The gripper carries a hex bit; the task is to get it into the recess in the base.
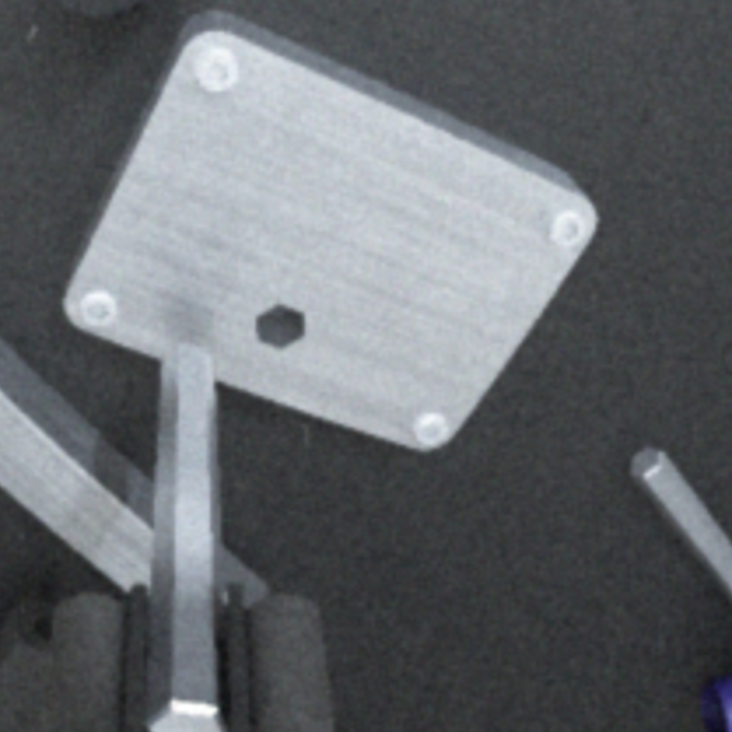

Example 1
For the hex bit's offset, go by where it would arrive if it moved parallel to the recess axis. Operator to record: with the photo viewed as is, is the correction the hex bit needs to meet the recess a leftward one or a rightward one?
Rightward

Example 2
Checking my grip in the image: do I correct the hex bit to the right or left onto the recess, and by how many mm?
Right, 15.2 mm

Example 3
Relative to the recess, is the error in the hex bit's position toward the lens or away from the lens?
Away from the lens

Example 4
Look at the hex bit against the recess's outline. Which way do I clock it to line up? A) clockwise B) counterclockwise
A

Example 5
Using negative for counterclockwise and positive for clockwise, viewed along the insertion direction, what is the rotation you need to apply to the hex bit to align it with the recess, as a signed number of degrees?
+14°

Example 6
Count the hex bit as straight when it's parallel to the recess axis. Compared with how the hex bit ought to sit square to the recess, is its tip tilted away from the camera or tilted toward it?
Away from the camera

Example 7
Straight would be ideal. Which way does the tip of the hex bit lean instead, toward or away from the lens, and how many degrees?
Away from the lens, 7°

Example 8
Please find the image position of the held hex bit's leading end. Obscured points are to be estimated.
[187, 363]

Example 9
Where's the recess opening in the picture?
[280, 326]

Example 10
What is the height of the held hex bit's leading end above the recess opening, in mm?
5.8

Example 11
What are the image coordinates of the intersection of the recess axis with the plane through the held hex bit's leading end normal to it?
[283, 347]

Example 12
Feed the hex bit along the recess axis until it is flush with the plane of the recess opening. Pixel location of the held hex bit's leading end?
[187, 342]

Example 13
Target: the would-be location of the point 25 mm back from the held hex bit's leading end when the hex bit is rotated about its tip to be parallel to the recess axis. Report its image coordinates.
[188, 467]
